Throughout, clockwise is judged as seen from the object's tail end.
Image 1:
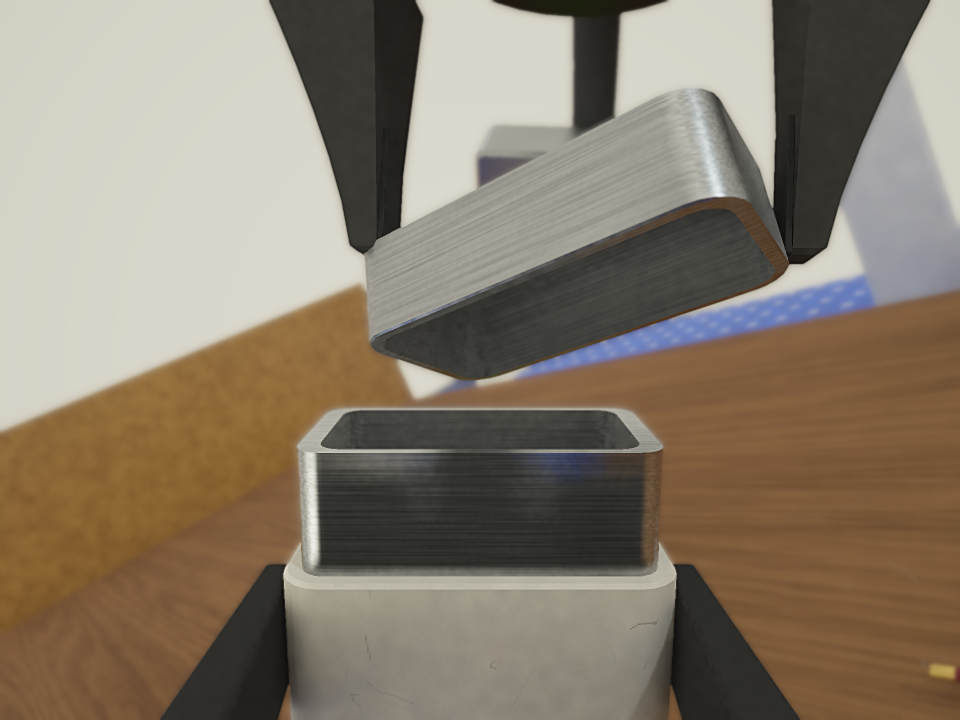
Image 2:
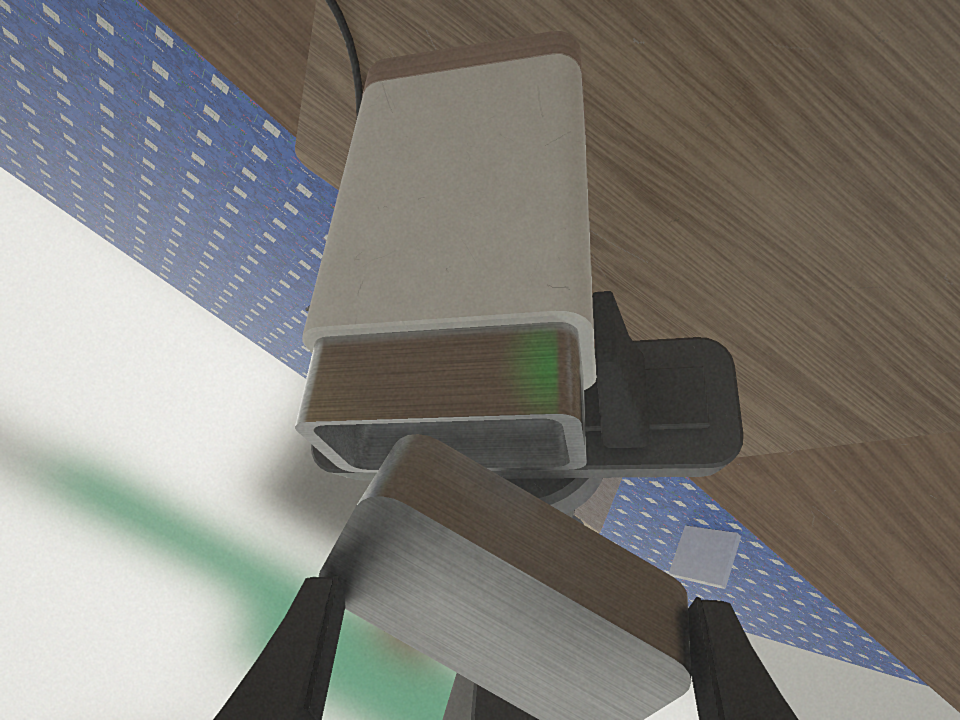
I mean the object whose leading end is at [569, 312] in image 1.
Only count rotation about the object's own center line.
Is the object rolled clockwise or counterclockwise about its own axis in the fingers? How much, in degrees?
clockwise, 25°
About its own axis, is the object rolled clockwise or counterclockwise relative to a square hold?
clockwise
